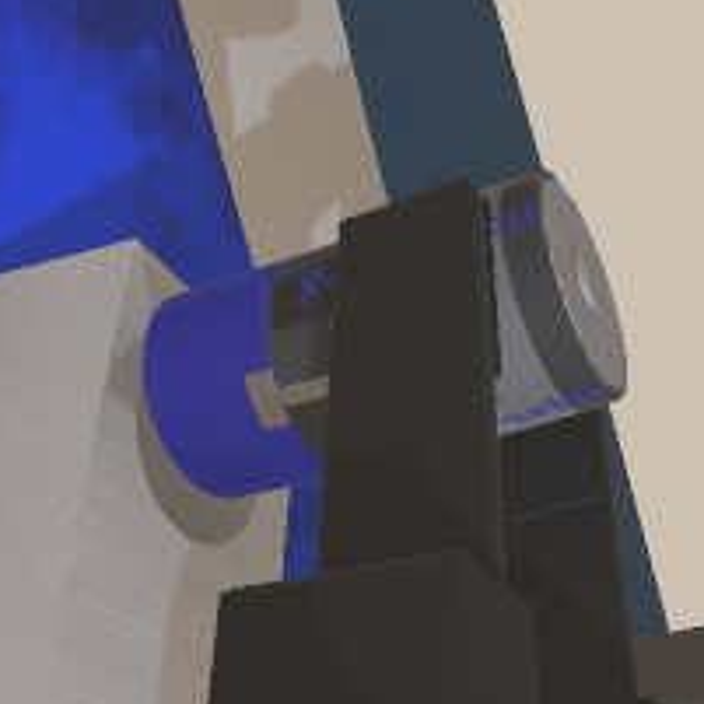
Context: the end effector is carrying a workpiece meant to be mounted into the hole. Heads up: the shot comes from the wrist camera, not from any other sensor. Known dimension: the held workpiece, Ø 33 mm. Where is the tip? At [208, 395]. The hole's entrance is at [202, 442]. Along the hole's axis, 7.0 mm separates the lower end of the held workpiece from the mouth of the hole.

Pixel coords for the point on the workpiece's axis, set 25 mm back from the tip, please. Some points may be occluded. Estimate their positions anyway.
[350, 357]
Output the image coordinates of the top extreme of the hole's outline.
[182, 340]
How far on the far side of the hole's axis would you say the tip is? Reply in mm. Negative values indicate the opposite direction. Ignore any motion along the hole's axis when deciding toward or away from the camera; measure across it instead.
-6
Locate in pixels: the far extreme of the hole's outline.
[255, 431]
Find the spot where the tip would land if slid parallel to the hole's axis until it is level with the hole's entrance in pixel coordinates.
[172, 401]
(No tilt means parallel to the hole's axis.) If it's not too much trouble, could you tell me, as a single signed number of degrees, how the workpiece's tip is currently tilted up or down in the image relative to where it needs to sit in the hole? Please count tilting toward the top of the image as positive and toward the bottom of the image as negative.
-3°
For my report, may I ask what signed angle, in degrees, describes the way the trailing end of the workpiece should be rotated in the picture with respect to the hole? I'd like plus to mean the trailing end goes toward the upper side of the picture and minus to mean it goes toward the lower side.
-3°
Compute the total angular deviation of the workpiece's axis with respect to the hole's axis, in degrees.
3
